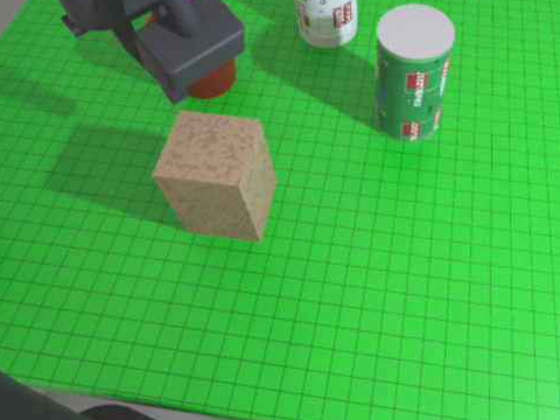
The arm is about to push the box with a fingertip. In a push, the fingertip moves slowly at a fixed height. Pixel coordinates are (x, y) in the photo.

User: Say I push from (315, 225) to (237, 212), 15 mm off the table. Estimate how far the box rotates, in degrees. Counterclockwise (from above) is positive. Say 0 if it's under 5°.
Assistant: -36
